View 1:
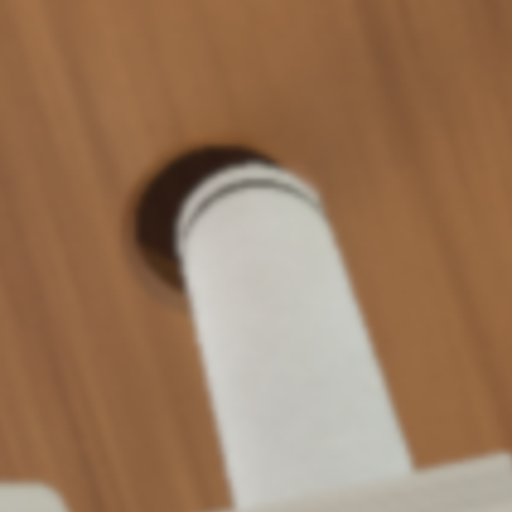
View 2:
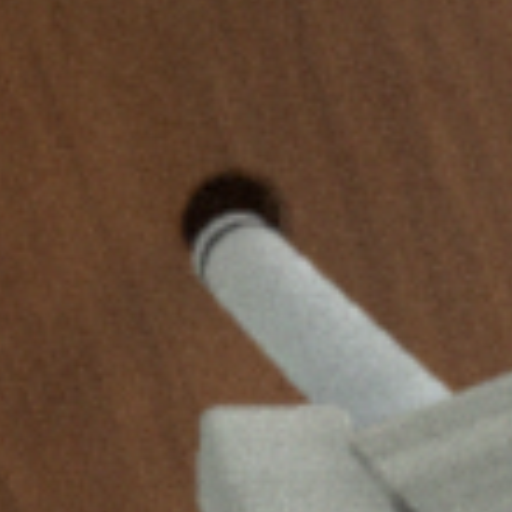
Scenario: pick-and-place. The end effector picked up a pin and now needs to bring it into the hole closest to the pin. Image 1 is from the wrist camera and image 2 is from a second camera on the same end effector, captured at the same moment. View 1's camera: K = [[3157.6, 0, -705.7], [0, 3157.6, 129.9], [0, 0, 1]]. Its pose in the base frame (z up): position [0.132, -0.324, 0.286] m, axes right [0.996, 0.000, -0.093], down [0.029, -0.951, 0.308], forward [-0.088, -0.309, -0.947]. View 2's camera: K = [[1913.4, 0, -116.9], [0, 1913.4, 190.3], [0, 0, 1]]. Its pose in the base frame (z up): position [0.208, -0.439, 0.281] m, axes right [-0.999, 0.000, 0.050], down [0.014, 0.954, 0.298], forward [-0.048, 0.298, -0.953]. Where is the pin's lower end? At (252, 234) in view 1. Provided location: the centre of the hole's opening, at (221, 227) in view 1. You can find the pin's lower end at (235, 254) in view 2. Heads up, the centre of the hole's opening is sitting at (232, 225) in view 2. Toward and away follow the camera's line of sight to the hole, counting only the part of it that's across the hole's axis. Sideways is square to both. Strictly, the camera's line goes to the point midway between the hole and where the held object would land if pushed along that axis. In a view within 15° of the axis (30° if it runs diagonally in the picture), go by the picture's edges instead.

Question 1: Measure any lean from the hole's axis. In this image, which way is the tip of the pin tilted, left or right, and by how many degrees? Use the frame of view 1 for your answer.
Right, 5 degrees

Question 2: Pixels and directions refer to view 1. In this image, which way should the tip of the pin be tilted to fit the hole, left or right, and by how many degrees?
Left, 5 degrees

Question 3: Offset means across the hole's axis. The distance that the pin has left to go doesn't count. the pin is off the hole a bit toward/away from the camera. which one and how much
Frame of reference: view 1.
toward, 0.7 mm

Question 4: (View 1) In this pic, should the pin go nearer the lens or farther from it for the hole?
Farther
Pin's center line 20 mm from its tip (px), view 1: (292, 376)
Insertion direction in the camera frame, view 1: [0.09, -0.31, 0.95]
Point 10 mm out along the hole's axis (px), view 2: (258, 261)
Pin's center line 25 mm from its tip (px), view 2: (338, 358)
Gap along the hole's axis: 4.5 mm
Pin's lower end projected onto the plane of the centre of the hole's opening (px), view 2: (224, 238)
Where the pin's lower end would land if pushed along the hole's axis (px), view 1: (237, 206)
